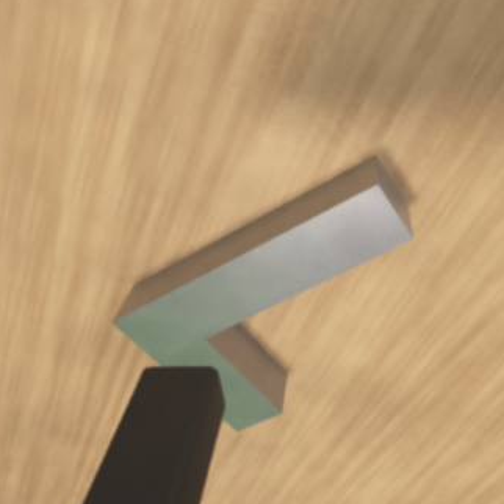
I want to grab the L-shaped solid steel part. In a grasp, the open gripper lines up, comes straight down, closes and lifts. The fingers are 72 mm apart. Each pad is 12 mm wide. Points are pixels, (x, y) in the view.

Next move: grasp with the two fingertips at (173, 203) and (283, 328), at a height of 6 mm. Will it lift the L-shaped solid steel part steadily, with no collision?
Yes
